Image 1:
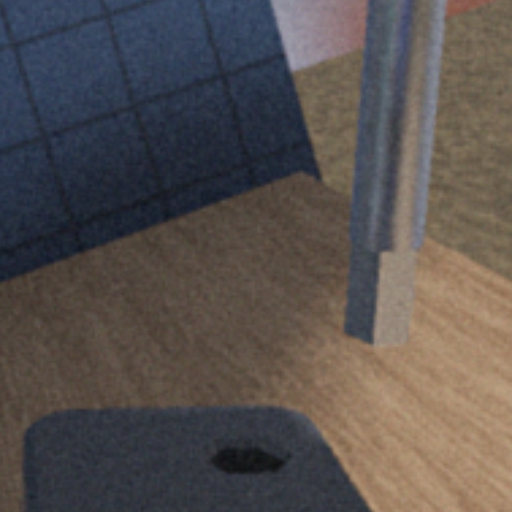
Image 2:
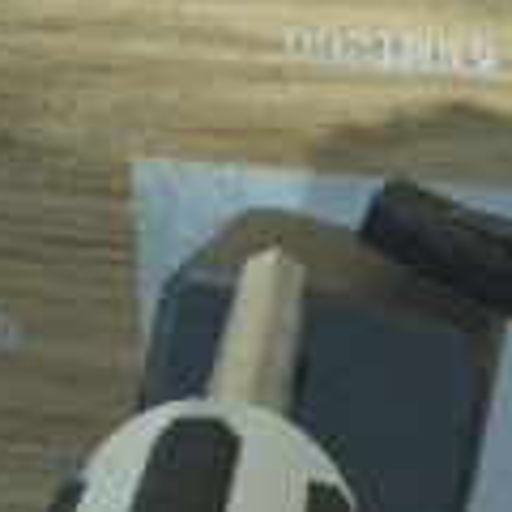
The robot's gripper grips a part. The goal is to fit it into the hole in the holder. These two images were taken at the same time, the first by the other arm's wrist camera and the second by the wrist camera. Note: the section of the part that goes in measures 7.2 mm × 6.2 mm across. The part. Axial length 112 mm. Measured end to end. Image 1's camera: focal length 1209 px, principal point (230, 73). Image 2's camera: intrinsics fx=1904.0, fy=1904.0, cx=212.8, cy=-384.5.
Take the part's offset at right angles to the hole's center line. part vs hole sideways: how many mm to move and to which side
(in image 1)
12.2 mm, left
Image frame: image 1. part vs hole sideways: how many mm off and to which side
12.2 mm, right
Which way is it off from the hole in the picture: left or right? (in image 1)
Right
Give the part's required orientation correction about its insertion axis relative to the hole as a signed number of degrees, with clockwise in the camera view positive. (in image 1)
6°
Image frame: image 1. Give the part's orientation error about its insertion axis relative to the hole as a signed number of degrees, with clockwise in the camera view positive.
-6°
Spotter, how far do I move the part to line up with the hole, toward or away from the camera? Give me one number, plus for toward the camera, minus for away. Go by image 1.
+3.1 mm
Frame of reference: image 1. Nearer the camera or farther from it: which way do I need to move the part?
Nearer the camera.
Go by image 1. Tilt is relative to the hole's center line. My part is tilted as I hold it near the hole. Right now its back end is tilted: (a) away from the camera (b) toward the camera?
b
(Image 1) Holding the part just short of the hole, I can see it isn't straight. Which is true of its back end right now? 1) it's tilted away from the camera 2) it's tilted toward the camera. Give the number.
2
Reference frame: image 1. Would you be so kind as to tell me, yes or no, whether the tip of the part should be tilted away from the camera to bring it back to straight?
No
